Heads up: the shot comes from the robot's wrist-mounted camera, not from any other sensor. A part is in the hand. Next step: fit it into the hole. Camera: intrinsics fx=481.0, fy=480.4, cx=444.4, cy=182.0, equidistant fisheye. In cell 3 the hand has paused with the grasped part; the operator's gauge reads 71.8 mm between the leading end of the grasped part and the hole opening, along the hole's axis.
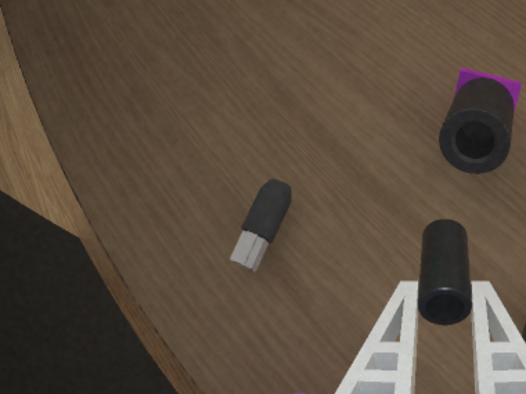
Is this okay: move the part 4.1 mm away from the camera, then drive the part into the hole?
Not yet. Swing the part's rear end 9 degrees left and 2 degrees away from the camera, pivoting on its leading end. Then make that move, and push it straight in.
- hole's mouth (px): (474, 142)
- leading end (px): (444, 237)
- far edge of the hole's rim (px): (469, 159)
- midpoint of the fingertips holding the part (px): (444, 291)
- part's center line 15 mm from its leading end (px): (444, 272)
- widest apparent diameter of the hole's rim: 40 px
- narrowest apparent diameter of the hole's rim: 36 px
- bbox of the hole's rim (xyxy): [454, 124, 494, 160]
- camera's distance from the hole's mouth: 19.8 cm
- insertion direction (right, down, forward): [0.16, -0.49, 0.85]
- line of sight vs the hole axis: 26 degrees
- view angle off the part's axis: 36 degrees
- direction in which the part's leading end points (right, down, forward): [0.00, -0.50, 0.87]
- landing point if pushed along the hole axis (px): (473, 133)
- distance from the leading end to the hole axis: 4.3 mm
